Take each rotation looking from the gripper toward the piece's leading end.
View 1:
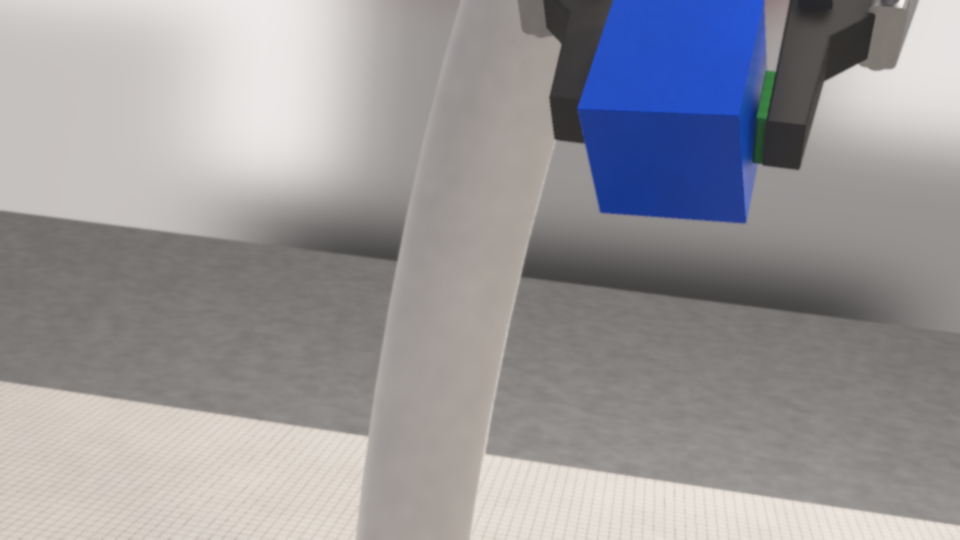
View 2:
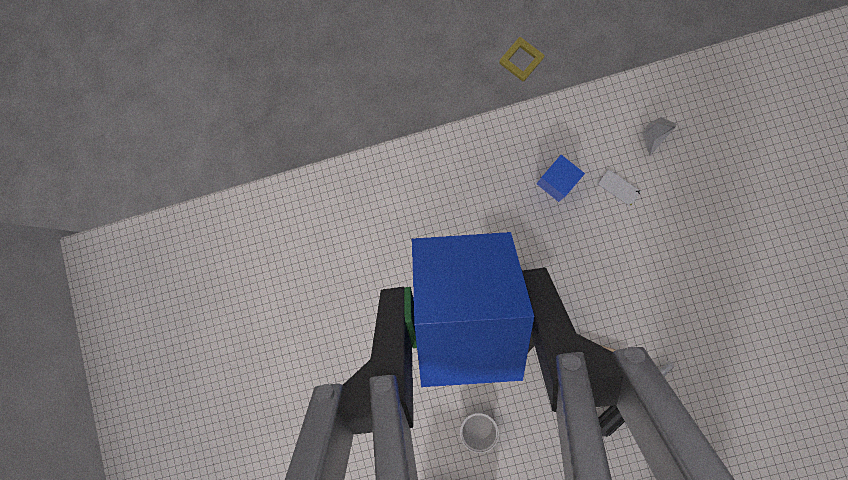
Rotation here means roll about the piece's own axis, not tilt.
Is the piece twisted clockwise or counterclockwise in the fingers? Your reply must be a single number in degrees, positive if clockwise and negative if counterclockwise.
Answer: 6
